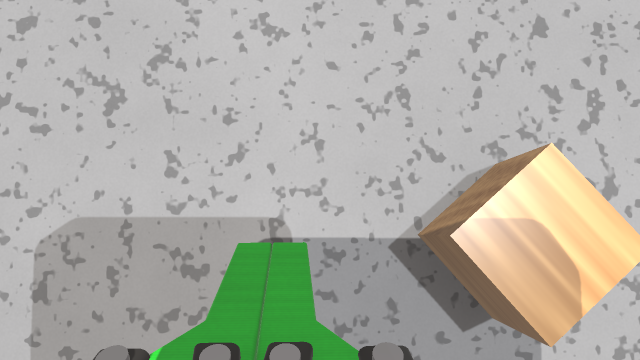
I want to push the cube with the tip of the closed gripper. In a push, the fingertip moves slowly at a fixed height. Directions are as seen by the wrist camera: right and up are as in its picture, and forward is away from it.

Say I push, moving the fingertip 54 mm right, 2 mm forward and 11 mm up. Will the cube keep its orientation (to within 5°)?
No

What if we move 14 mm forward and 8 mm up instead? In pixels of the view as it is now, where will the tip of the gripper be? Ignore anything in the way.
(280, 240)

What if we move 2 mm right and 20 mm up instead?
(283, 194)

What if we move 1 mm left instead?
(268, 282)
